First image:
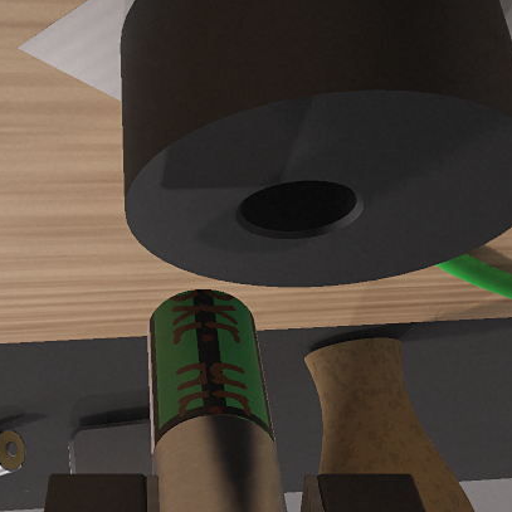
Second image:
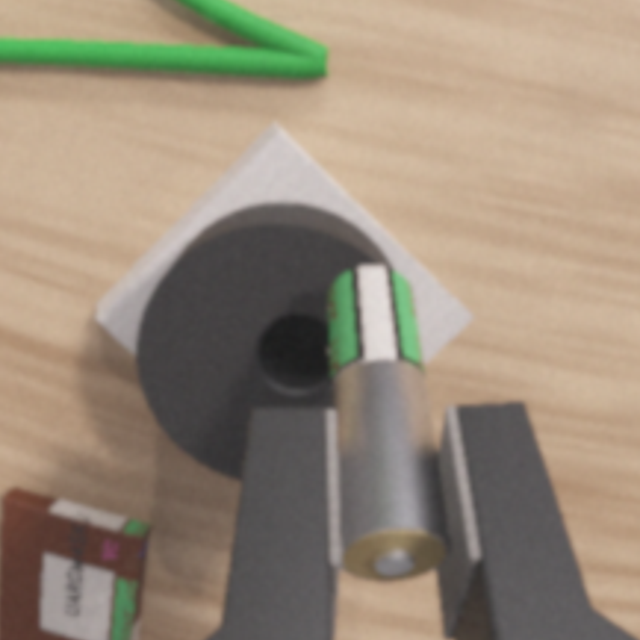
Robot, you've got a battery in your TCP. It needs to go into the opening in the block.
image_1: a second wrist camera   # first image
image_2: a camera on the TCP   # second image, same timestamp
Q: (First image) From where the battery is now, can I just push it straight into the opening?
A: Not yet. Tilt the battery's back end 3° left and 27° farther from the camera, pivoting on its tip. Shift the battery 14 mm right and 12 mm closer to the camera. Then guide it straight in.
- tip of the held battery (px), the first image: (201, 329)
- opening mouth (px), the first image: (299, 211)
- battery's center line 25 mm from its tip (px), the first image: (217, 489)
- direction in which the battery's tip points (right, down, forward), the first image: [0.00, -0.45, 0.90]
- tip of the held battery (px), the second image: (370, 297)
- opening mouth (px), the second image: (298, 354)
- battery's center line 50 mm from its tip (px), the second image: (393, 558)
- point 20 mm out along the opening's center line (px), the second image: (295, 395)
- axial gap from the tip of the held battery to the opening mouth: 10 mm
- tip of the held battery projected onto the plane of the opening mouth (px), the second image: (367, 282)
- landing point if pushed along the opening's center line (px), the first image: (196, 258)

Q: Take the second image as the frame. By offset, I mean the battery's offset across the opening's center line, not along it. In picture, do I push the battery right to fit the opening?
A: No

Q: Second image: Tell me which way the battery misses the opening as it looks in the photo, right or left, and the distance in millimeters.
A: Right, 13 millimeters
